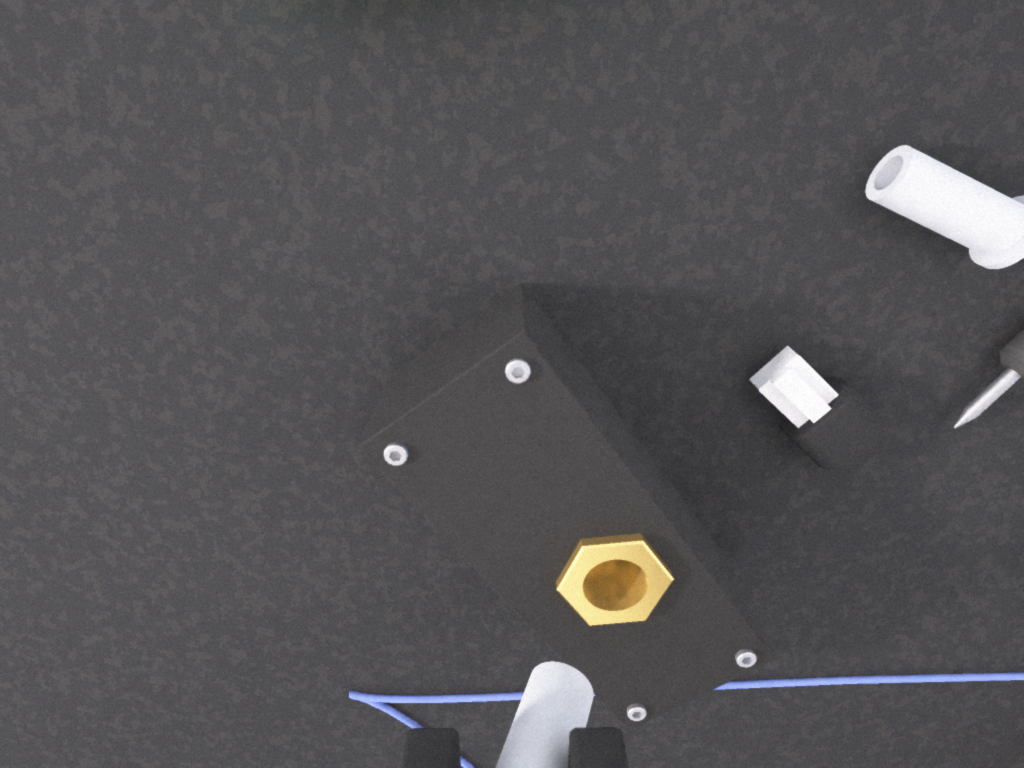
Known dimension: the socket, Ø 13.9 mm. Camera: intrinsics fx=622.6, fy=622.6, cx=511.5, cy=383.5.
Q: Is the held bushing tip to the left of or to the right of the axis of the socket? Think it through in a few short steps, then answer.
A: Tip at (561, 687), socket at (615, 585)
Gap along the axis ≈ 23.6 mm
Pushed straight in, it lands at (553, 593)
Its miss has a component of 62.6 px to the left
Scale that way ≈ 4.71 px/mm
Offset = 62.6 / 4.71 = 13.3 mm
Final answer: left
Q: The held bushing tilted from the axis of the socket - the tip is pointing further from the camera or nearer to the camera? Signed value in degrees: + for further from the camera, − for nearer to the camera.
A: 4
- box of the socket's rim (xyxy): [582, 559, 647, 611]
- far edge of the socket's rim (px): (618, 610)
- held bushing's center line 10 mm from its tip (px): (546, 735)
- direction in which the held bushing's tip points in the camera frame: [0.32, -0.37, 0.87]
